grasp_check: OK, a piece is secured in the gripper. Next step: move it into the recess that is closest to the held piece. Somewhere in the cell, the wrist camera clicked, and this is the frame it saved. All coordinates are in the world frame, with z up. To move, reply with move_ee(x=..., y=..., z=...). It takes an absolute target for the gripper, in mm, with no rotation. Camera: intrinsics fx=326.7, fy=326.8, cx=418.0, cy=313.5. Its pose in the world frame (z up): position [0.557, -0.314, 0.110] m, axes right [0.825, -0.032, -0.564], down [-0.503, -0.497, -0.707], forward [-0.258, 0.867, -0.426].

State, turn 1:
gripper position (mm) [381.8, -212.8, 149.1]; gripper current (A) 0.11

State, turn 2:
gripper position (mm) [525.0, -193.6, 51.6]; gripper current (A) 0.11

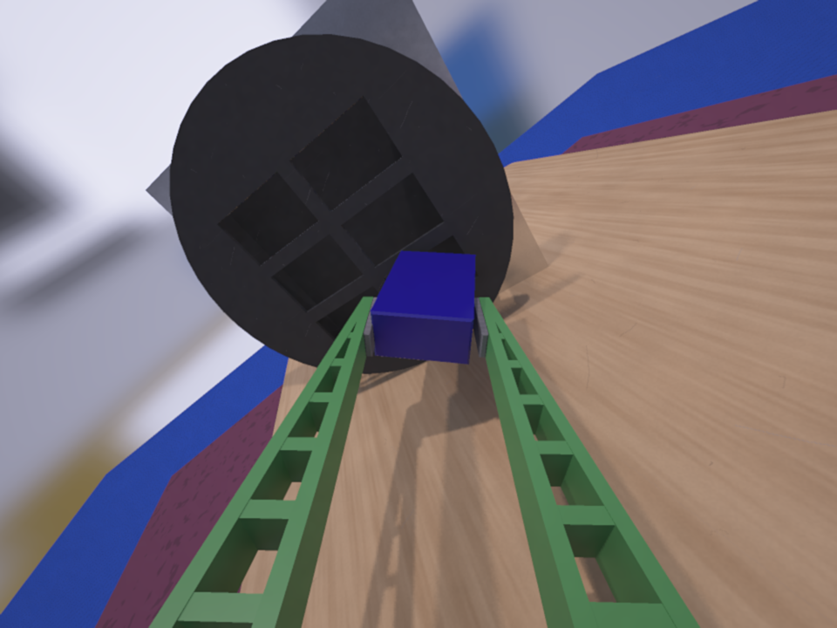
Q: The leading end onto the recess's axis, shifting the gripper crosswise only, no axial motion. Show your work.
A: Now at [525.0, -193.6, 51.6]
Move by [-5.6, 0.4, -3.3]
x: 525.0 - 5.6 = 519.4
y: -193.6 + 0.4 = -193.2
z: 51.6 - 3.3 = 48.3
Answer: move_ee(x=519.4, y=-193.2, z=48.3)
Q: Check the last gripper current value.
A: 0.11 A
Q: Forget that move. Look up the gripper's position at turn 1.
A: [381.8, -212.8, 149.1]
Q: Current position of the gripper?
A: [525.0, -193.6, 51.6]
